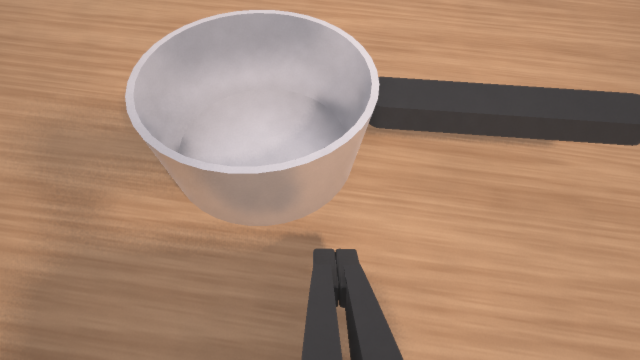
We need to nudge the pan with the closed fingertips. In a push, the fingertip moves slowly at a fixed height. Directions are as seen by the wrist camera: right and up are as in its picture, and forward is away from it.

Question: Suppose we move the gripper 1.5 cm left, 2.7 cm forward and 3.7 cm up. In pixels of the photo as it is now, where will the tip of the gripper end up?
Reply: (300, 170)

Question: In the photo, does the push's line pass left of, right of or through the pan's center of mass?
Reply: Through it

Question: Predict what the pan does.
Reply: It slides along with almost no turn.

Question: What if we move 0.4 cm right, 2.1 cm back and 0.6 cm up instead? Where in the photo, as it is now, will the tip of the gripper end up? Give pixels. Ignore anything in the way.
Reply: (348, 252)
